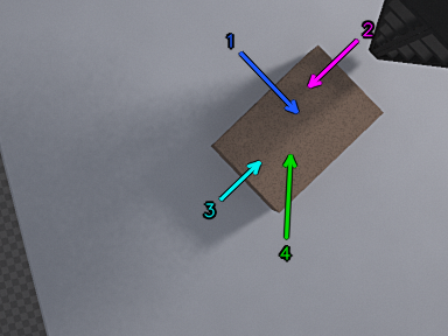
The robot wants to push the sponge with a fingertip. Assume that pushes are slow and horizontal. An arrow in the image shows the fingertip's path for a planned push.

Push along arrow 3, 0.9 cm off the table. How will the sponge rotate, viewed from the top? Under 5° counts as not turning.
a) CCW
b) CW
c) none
c
